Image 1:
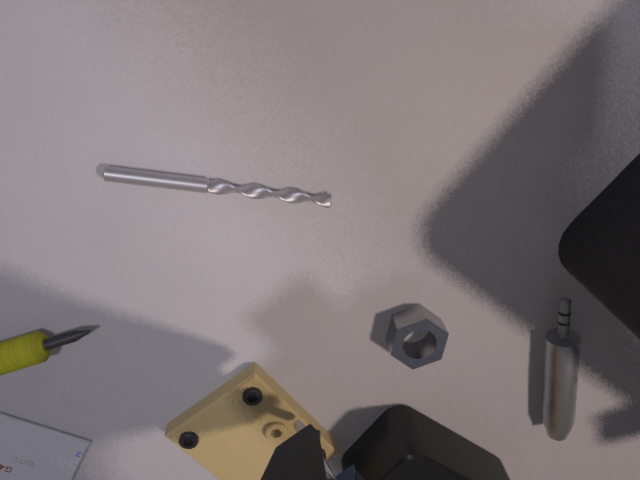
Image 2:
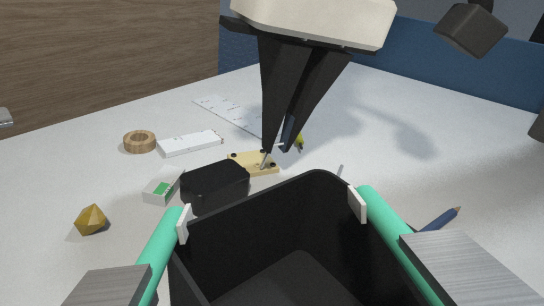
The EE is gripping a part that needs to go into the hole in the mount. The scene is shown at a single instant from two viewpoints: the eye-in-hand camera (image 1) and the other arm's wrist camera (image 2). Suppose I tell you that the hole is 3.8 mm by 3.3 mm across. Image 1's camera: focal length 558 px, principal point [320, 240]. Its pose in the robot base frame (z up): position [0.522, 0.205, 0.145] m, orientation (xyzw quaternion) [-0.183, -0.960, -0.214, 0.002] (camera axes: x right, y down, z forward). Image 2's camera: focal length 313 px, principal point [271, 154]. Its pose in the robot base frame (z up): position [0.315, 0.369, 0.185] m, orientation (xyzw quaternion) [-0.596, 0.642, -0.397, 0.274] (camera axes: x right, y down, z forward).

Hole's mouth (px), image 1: [276, 433]
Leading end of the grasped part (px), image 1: [297, 423]
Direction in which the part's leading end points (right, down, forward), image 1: [-0.31, -0.16, 0.94]
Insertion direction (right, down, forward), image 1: [-0.08, -0.41, 0.91]
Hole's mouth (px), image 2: [257, 164]
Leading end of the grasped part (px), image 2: [261, 167]
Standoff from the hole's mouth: 1.8 mm
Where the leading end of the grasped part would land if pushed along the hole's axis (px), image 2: [260, 169]
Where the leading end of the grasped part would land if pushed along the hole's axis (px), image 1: [297, 419]

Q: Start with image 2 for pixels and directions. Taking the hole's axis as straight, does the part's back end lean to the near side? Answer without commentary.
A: Yes

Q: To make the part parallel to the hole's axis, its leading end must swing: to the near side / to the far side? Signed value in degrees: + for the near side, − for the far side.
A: 16.3

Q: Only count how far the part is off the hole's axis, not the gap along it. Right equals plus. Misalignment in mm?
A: 3.9 mm

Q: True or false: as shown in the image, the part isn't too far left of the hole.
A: True

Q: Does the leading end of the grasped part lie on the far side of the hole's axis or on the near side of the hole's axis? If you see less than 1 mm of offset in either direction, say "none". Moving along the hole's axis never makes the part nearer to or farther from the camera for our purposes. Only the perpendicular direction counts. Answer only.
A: Near side

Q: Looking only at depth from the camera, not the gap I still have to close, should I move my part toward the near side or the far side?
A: Toward the far side.

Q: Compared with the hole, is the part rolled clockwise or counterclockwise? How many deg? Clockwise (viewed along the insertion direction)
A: Can't tell exactly from this view: somewhere between 19.0 degrees clockwise and 10.0 degrees counterclockwise. I'd look again from closer, or from another side.

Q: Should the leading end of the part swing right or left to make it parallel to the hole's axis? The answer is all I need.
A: Right

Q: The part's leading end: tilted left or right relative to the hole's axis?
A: Left

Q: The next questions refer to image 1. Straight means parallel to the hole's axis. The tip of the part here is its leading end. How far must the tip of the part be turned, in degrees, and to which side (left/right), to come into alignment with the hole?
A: 13.7 degrees, right
